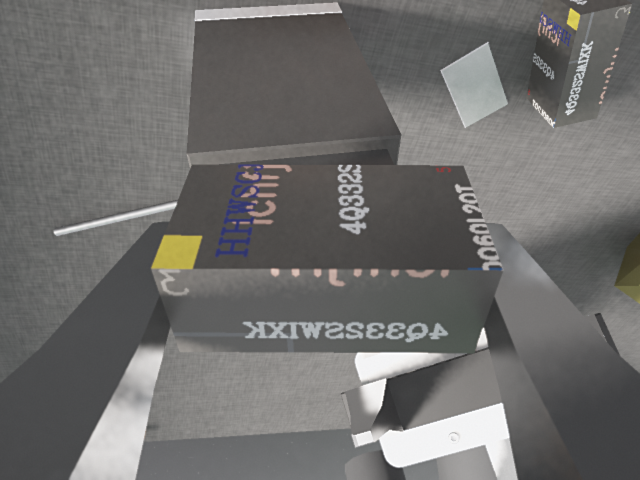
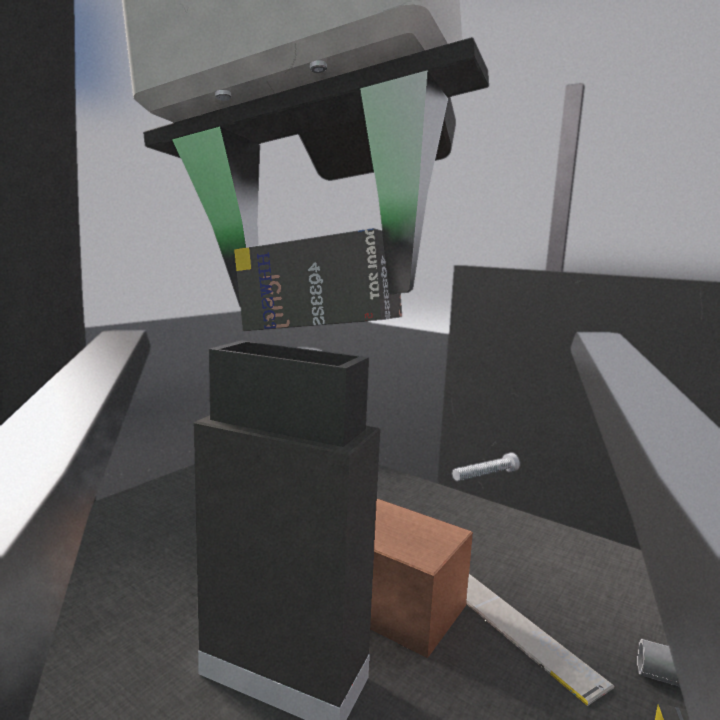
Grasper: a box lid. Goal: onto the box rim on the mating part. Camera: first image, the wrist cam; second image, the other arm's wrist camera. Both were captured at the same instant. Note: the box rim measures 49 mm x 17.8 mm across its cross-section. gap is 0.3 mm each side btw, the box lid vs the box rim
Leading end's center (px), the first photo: [327, 207]
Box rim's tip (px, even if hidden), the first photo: [311, 245]
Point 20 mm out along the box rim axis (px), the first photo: [324, 311]
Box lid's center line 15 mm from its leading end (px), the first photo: [327, 257]
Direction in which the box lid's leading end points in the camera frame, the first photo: [0.01, -0.67, 0.75]
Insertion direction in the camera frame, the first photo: [-0.16, -0.71, 0.69]
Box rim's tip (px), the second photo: [288, 352]
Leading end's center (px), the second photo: [322, 324]
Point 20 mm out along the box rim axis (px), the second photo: [289, 290]
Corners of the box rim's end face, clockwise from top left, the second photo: [208, 348], [241, 340], [369, 357], [346, 368]
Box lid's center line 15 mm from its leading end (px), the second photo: [318, 281]
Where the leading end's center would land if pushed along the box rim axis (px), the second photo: [321, 344]
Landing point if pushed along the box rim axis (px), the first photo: [321, 185]

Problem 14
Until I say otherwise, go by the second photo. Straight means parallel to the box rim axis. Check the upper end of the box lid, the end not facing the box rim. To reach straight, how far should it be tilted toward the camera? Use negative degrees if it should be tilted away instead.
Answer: 8°

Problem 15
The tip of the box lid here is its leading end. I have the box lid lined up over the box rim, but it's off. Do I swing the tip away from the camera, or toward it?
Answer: Away from the camera.

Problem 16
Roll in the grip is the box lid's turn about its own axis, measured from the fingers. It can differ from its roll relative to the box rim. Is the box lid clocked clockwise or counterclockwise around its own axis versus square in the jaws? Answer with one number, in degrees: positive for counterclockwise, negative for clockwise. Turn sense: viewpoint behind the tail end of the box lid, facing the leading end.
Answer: 0

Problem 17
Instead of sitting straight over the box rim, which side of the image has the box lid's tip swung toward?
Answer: Right

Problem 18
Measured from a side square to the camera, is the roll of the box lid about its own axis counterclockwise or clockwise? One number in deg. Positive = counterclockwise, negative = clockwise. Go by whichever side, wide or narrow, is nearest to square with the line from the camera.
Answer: -27

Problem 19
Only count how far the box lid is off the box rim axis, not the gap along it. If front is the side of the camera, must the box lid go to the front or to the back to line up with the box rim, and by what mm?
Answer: To the front, 14.9 mm.

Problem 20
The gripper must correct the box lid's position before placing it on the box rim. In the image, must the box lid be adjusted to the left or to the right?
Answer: To the left

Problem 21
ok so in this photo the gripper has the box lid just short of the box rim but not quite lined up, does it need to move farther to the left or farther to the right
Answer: farther to the left
